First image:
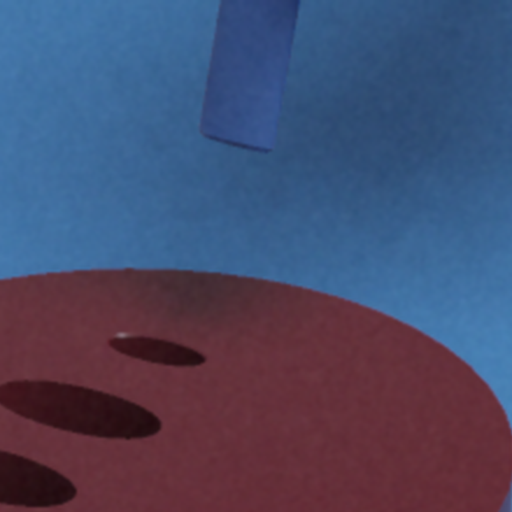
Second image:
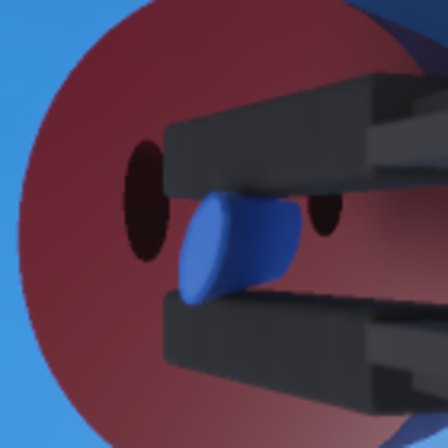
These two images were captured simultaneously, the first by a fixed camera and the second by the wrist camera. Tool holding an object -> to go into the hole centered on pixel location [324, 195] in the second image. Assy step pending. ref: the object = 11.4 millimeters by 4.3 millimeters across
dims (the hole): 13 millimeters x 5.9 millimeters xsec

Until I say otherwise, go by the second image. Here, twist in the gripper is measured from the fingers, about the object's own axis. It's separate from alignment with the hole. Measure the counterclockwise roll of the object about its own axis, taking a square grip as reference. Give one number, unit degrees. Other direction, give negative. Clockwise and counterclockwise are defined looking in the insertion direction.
-15.6
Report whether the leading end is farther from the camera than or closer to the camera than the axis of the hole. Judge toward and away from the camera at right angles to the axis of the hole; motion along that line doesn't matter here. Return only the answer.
closer
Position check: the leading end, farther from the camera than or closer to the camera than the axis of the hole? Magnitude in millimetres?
6 mm closer
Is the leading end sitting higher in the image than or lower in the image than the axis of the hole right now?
lower
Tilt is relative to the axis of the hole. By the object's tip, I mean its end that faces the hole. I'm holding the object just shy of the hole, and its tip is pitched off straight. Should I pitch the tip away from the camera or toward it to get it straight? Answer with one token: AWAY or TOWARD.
TOWARD
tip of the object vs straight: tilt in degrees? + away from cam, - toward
+17.3°
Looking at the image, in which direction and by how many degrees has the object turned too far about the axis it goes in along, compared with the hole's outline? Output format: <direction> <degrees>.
clockwise 15.8
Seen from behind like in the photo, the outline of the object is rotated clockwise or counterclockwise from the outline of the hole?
clockwise
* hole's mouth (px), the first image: (156, 349)
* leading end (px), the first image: (234, 144)
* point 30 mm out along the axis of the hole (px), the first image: (152, 108)
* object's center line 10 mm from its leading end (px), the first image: (250, 54)
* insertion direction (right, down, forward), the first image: [0.06, 0.85, 0.53]
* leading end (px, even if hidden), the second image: (284, 240)
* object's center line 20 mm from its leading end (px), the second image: (257, 243)
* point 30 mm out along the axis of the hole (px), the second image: (232, 187)
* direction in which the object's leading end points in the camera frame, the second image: [0.35, -0.02, 0.94]
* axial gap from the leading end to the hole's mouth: 25 mm
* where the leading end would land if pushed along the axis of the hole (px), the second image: (357, 241)
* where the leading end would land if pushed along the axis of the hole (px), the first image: (233, 345)
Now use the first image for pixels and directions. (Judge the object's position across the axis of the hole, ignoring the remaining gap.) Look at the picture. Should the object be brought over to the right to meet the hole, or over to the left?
left
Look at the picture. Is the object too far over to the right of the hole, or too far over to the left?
right
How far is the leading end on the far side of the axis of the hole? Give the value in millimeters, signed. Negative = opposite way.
1
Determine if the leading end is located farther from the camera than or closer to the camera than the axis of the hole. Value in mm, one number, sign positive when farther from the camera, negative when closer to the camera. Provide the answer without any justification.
1
